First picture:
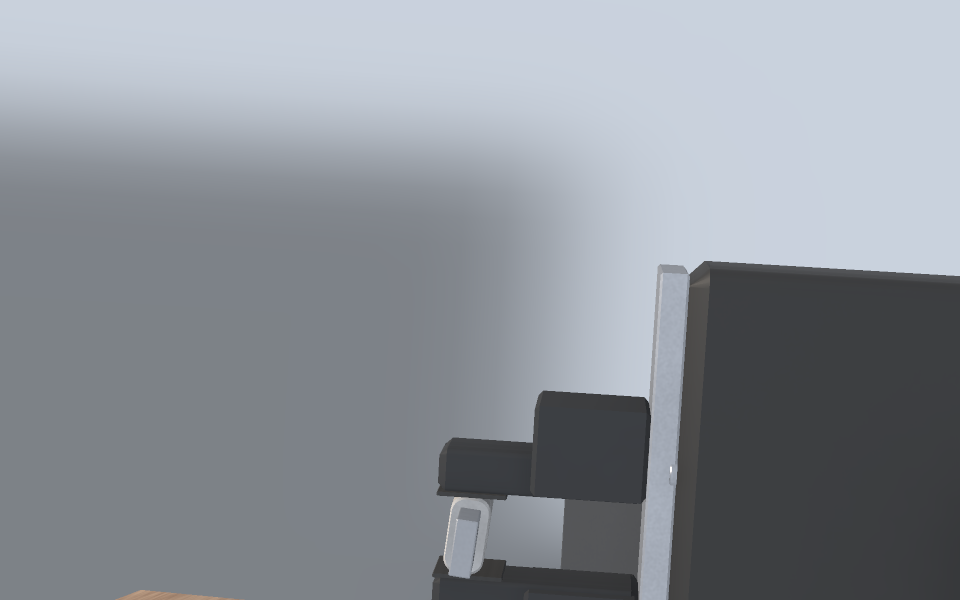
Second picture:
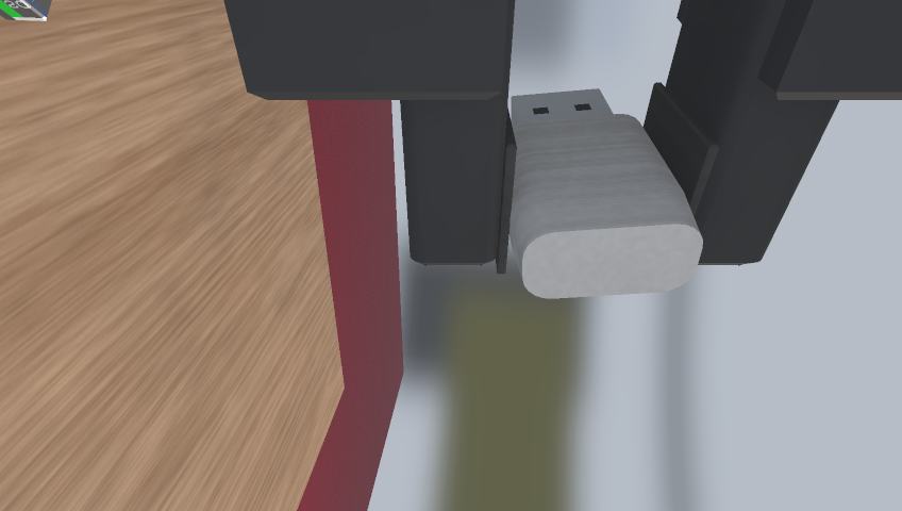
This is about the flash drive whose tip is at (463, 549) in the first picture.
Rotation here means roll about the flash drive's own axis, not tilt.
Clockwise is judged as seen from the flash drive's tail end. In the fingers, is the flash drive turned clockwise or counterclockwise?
Counterclockwise
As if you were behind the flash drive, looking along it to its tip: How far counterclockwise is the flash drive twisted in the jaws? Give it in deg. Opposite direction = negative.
5
